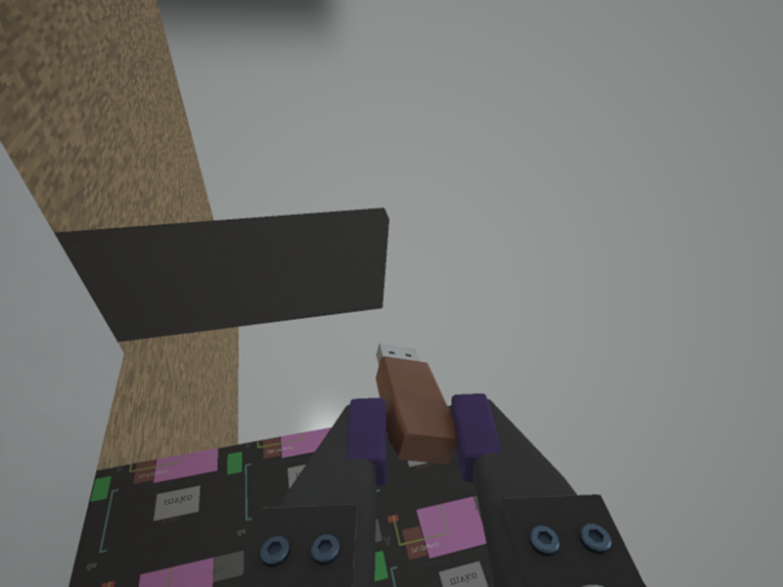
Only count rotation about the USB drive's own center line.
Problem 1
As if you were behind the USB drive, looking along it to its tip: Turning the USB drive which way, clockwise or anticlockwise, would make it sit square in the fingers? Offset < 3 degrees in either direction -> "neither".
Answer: anticlockwise
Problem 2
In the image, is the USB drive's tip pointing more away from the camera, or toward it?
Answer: away
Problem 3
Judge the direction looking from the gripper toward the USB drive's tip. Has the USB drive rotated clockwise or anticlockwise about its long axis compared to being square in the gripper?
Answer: clockwise
